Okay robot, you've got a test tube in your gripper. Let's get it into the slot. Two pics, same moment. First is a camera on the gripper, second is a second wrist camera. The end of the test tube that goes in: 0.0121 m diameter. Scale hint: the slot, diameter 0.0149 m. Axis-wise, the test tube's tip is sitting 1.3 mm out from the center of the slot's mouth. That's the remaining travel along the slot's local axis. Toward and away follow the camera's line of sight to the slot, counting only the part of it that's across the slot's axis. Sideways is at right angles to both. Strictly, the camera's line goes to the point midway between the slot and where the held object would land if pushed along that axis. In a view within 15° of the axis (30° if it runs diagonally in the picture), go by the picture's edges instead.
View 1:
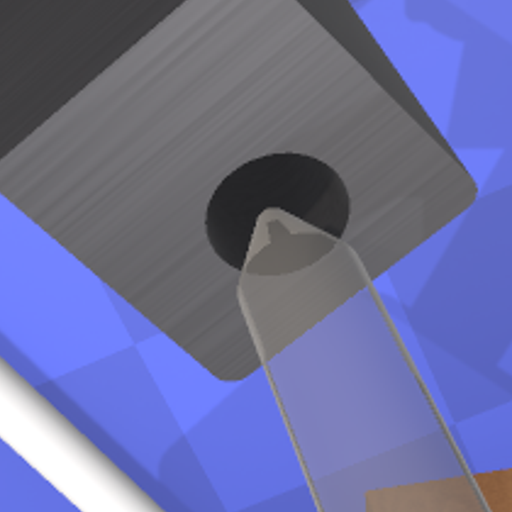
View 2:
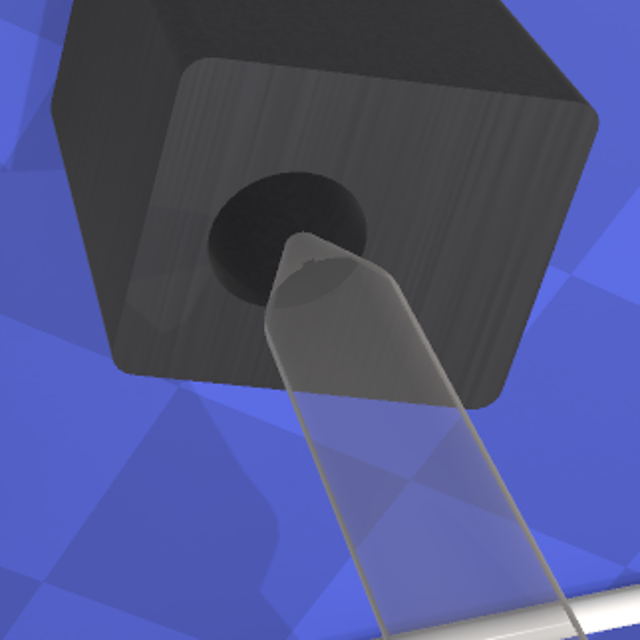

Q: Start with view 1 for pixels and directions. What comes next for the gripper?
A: It's lined up and straight, so slide it straight in.
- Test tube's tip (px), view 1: (272, 220)
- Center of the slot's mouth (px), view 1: (277, 215)
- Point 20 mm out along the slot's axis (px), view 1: (335, 339)
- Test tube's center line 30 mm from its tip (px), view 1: (363, 424)
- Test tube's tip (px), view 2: (301, 246)
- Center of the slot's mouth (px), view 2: (287, 241)
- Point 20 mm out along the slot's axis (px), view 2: (348, 378)
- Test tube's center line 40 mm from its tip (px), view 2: (448, 564)
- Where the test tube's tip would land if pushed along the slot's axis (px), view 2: (297, 238)
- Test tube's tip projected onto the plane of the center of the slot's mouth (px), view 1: (268, 213)
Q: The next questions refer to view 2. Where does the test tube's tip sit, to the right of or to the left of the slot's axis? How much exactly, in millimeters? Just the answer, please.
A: Right, 1 mm
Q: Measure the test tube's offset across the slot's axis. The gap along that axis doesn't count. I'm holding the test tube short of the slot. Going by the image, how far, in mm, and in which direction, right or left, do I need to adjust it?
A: 1 mm, left
